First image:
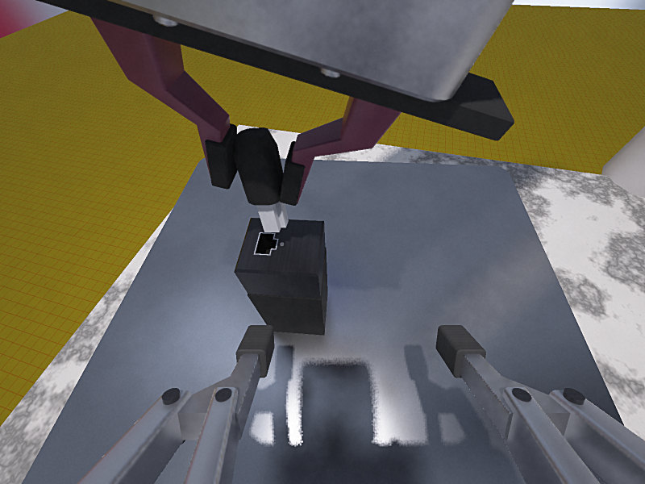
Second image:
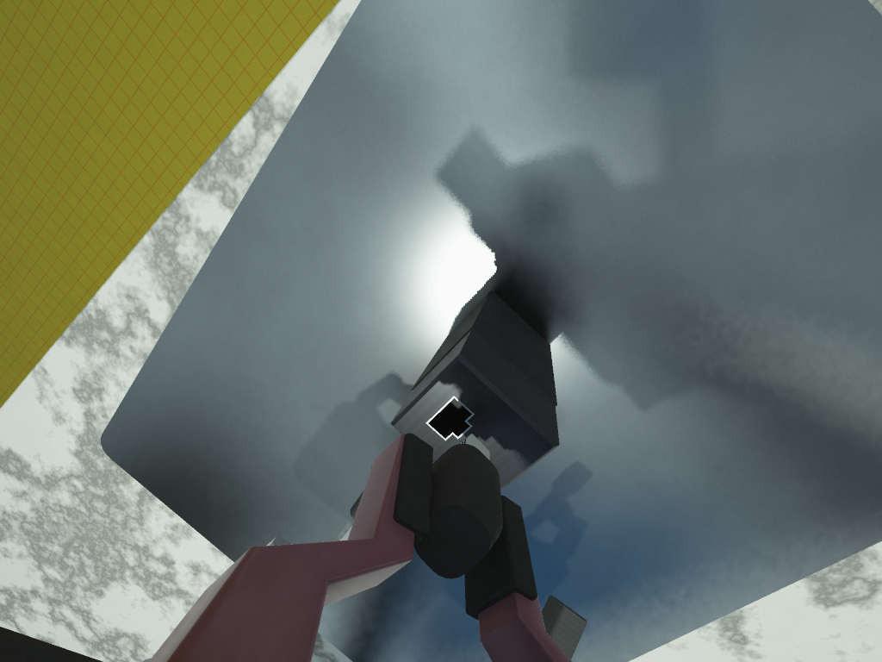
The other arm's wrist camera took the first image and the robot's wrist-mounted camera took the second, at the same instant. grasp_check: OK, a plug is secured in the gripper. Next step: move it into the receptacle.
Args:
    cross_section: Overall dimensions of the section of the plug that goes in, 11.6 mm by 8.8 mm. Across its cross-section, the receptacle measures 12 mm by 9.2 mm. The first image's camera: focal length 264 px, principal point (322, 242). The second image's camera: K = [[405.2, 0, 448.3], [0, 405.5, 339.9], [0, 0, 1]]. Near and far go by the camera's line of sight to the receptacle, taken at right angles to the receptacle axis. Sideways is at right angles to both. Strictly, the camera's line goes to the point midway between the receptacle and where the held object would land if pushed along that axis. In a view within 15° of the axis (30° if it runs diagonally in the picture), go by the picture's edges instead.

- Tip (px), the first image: (275, 224)
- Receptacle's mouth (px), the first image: (264, 243)
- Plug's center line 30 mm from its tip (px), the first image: (258, 160)
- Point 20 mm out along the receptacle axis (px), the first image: (254, 216)
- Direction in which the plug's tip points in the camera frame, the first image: [0.10, 0.76, 0.65]
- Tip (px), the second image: (465, 456)
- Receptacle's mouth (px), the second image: (449, 418)
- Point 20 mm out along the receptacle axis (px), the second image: (434, 457)
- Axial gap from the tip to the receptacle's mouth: 13.0 mm
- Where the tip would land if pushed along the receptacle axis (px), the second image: (472, 431)
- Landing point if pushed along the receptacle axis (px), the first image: (280, 241)
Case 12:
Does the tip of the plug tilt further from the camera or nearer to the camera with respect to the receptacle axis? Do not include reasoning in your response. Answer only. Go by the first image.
Nearer
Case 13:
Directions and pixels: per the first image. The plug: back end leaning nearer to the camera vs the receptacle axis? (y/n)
No
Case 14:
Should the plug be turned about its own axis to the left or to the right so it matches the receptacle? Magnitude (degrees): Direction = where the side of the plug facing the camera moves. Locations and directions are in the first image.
Right, 2 degrees
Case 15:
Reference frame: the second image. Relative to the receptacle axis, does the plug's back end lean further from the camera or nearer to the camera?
Nearer
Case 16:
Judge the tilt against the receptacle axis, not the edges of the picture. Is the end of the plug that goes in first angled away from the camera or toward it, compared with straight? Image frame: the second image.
away
